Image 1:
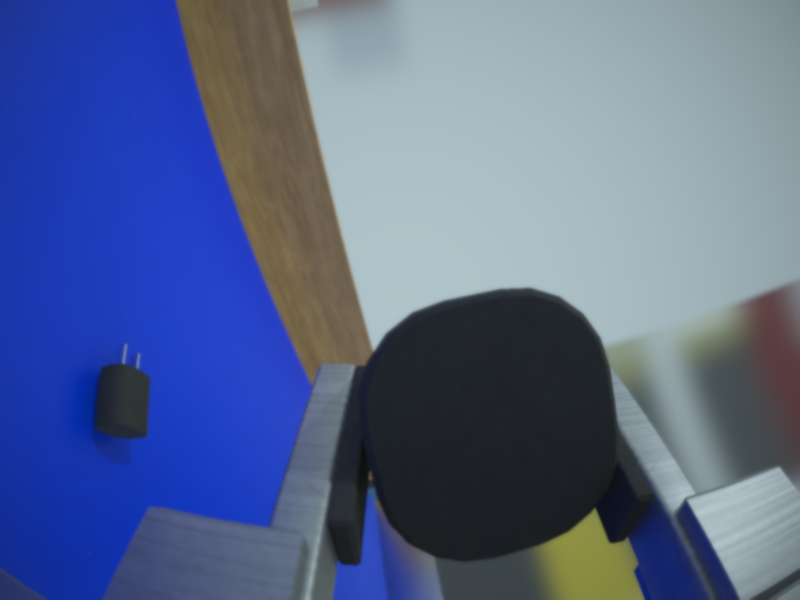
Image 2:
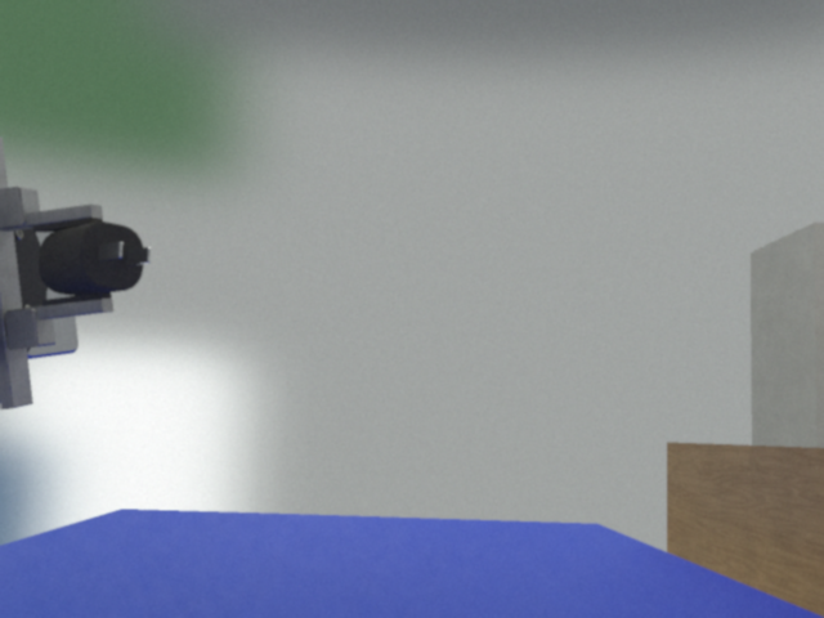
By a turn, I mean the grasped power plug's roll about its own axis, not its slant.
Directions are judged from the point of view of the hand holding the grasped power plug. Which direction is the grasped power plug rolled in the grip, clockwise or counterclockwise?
counterclockwise

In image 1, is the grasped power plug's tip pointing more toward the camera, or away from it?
away
